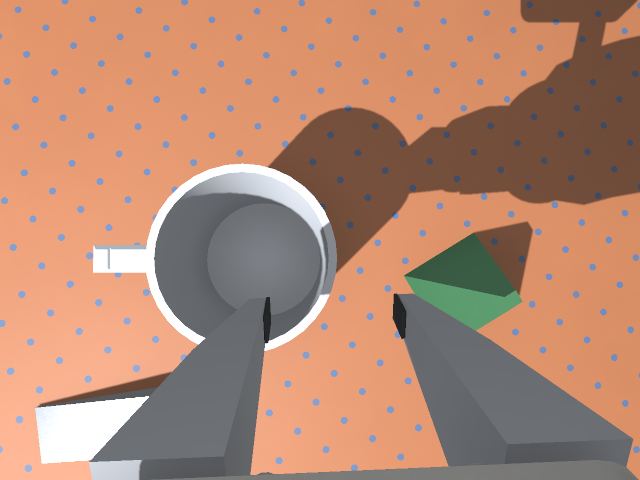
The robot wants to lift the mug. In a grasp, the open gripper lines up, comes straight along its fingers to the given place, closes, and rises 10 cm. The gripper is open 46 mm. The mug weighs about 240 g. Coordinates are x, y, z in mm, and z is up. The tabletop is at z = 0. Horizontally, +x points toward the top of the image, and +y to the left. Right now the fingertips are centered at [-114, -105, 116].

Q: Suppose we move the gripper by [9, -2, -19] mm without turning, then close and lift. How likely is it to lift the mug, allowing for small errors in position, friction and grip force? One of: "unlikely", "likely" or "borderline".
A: borderline

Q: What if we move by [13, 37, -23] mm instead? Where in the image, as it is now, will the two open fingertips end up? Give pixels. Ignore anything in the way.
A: [188, 273] and [296, 270]

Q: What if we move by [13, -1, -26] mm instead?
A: [278, 272] and [383, 269]

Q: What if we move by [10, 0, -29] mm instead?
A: [275, 279] and [379, 277]

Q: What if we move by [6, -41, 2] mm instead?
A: [379, 293] and [500, 289]

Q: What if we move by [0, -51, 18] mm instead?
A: [419, 314] and [552, 310]

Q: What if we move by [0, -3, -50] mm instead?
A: [284, 298] and [378, 295]

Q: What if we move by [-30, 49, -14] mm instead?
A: [148, 382] and [265, 378]

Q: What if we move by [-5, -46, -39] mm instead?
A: [376, 311] and [473, 308]
